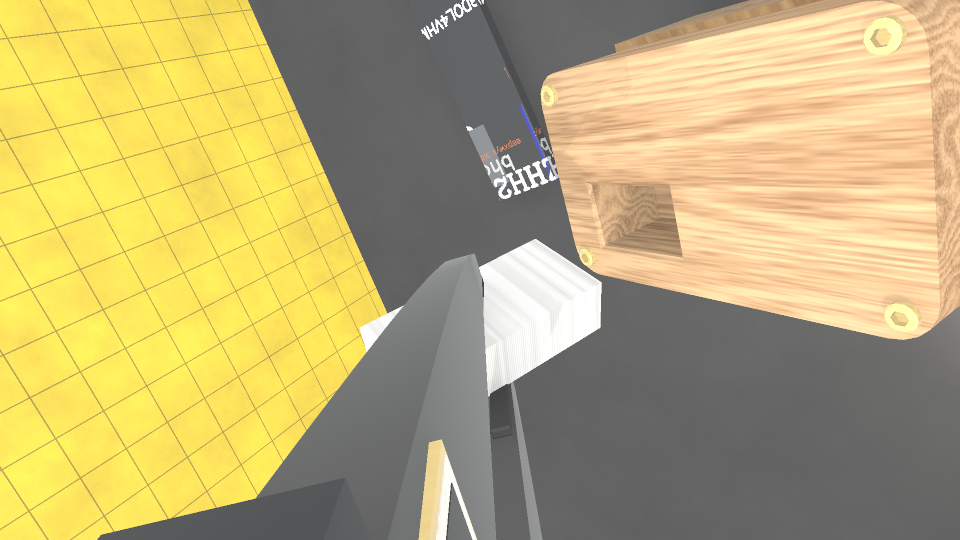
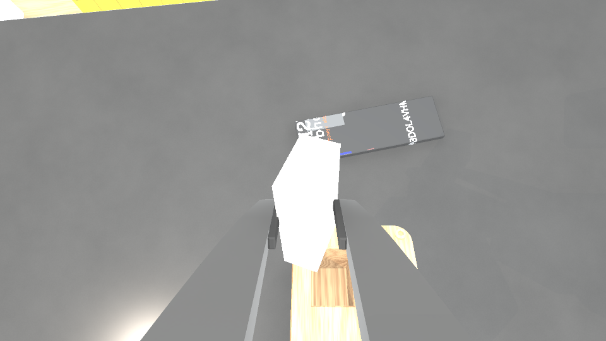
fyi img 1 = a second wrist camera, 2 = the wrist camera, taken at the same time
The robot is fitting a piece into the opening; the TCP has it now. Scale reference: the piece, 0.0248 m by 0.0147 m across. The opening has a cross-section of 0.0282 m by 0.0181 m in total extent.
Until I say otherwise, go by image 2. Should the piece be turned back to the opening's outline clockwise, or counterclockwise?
counterclockwise
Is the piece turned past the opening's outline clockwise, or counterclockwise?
clockwise
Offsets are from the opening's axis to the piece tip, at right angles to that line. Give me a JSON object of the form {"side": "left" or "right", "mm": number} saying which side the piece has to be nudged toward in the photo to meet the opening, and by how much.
{"side": "right", "mm": 10.6}
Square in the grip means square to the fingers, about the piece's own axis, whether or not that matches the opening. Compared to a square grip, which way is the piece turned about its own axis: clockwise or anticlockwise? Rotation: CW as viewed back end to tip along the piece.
Clockwise
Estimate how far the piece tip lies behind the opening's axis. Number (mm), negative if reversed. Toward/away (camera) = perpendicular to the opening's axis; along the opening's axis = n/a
5.4
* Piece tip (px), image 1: (567, 282)
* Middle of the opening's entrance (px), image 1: (631, 220)
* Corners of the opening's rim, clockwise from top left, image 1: (588, 185), (666, 188), (680, 259), (602, 246)
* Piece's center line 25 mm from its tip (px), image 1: (489, 325)
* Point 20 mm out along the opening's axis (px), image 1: (572, 248)
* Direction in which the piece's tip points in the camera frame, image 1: [0.82, -0.41, 0.40]
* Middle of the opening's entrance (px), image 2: (332, 274)
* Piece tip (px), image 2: (311, 241)
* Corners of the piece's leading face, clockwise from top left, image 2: (305, 214), (336, 223), (317, 272), (284, 260)
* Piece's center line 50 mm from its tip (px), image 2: (307, 168)
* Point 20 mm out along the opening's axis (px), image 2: (334, 254)
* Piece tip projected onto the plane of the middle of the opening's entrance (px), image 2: (310, 262)
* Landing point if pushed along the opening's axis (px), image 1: (622, 253)
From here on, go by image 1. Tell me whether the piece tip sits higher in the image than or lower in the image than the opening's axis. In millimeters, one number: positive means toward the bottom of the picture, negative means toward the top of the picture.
6.8
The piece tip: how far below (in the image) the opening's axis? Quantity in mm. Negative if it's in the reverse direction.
6.8
